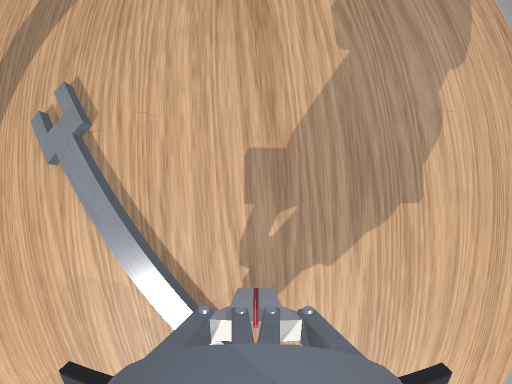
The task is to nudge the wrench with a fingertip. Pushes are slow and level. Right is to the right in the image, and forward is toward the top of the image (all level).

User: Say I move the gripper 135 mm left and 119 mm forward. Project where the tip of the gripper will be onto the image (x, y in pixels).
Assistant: (57, 99)

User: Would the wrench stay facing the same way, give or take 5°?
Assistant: No.

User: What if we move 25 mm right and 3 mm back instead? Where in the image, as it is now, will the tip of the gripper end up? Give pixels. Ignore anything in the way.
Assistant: (301, 300)

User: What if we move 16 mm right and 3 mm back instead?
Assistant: (286, 301)
